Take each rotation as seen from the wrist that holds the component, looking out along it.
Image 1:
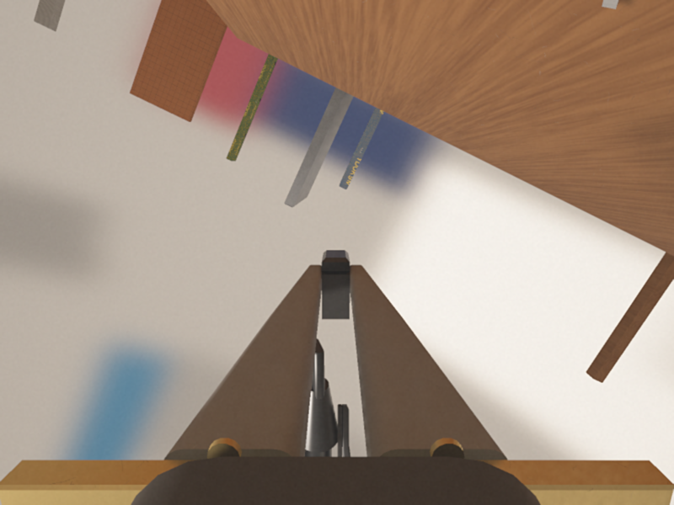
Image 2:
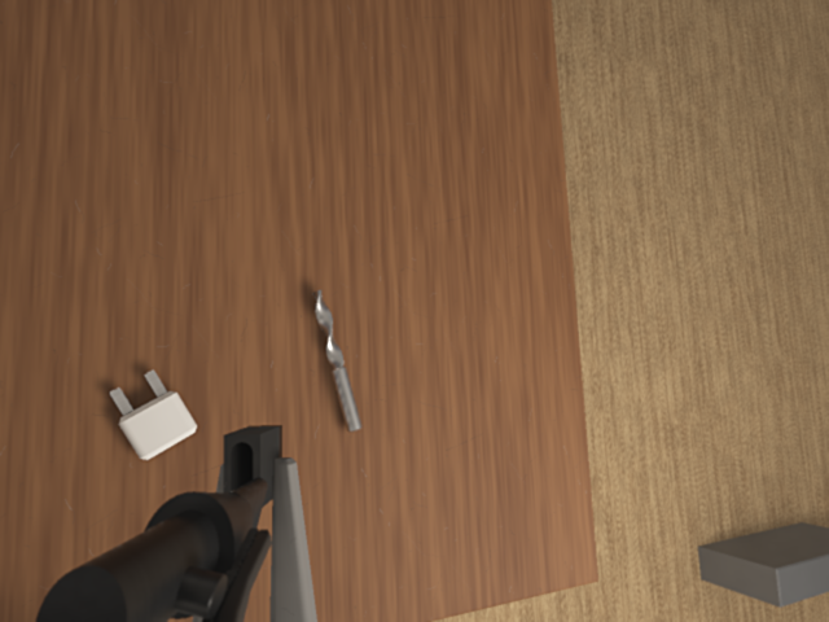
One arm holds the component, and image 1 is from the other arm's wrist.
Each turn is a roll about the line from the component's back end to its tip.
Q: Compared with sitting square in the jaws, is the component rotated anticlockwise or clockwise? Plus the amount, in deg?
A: clockwise, 14.3 degrees
